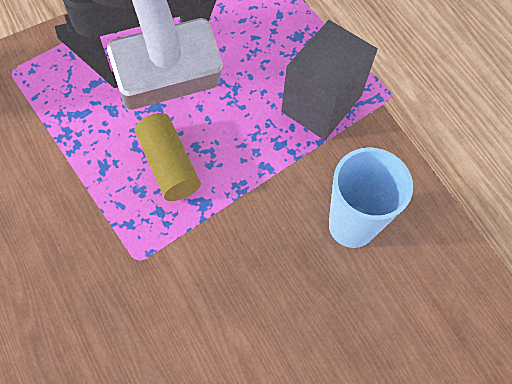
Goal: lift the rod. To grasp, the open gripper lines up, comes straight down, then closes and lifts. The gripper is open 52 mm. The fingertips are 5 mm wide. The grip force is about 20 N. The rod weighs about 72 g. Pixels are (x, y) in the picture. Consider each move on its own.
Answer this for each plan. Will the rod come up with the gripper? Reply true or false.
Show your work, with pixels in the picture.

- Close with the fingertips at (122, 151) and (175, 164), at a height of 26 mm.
Way in: a finger hits the rod at (174, 161).
Answer: false

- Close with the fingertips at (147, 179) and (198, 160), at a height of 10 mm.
Way in: clear.
The fingers overlap it by 26 mm from their tips.
Width at the pads: 36 mm
Once gripped, the pads press on it head-on.
Weight: about 72 g
Center of mass: (167, 156), 11 mm horizontally from the middle of where it's gripped
The pads can hold that.
Answer: true
